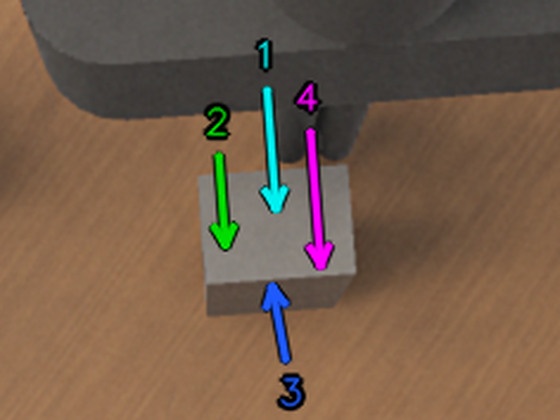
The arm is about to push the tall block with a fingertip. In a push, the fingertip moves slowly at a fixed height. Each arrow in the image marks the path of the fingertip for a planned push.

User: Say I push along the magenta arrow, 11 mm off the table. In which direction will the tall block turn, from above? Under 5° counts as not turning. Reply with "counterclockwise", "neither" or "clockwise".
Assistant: clockwise
